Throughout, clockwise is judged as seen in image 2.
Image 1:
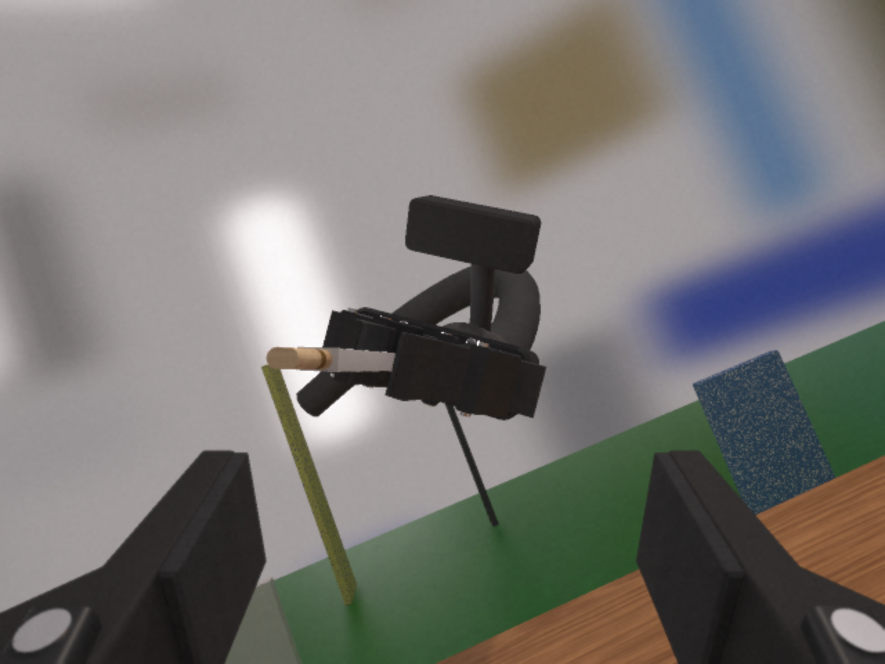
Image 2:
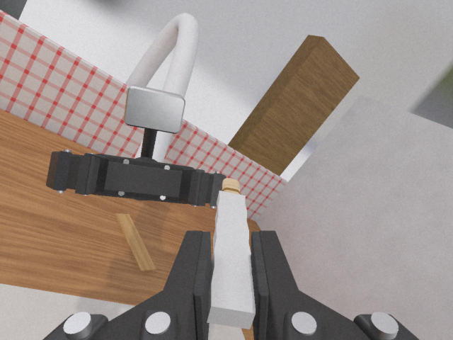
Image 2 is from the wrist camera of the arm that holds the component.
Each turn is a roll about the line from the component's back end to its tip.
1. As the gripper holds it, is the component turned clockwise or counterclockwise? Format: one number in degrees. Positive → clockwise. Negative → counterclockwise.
13
